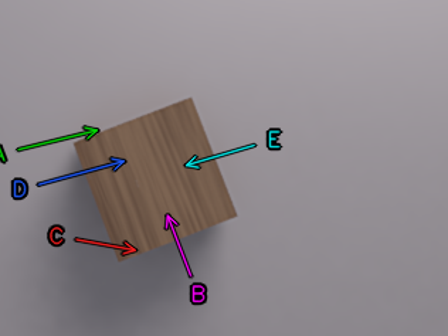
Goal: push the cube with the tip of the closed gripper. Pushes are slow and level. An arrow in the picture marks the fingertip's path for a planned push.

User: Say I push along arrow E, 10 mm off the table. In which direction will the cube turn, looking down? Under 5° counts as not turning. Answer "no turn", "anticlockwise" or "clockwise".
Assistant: no turn
